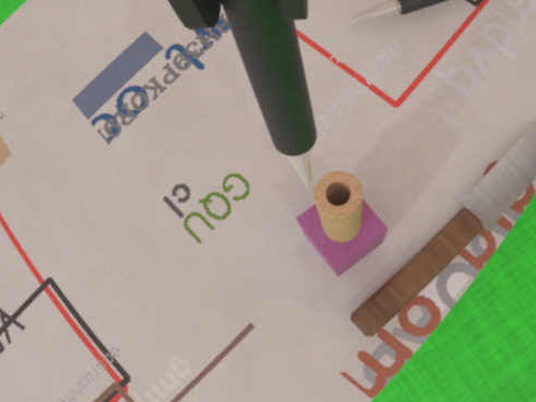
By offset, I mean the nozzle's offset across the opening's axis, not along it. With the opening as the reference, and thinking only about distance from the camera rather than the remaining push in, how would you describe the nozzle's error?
Further from the camera than the target
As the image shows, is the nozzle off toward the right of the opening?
No
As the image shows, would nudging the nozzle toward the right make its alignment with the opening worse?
No
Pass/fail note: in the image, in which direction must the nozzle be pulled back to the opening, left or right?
Right
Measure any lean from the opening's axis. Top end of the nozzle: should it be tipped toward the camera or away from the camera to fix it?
toward
